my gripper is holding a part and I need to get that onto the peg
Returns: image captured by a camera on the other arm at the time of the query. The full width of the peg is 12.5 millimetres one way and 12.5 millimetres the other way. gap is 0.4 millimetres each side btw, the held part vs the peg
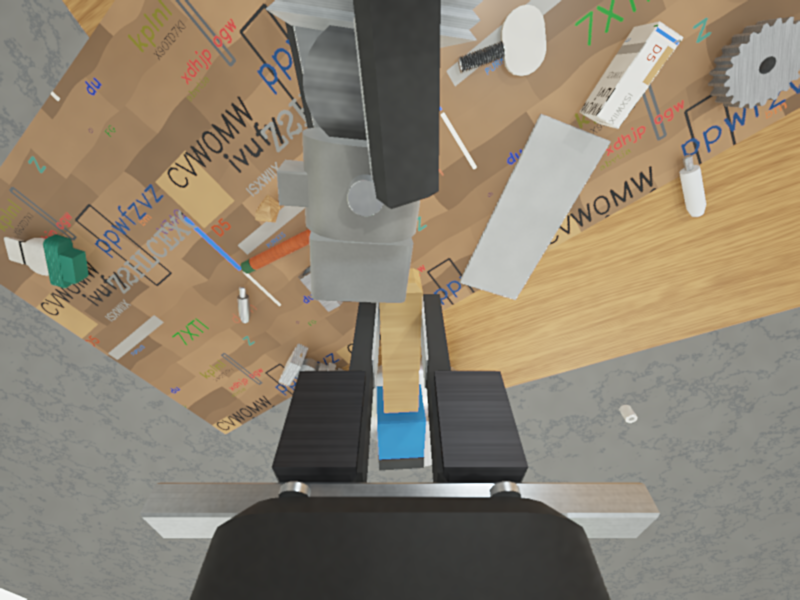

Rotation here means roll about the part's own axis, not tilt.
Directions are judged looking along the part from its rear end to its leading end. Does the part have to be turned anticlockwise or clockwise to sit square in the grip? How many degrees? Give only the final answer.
Anticlockwise, 25°

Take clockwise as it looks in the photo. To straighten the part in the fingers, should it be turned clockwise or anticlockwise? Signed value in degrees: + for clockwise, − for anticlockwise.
-25

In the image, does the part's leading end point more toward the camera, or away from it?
Away

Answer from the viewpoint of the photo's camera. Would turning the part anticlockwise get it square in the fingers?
Yes
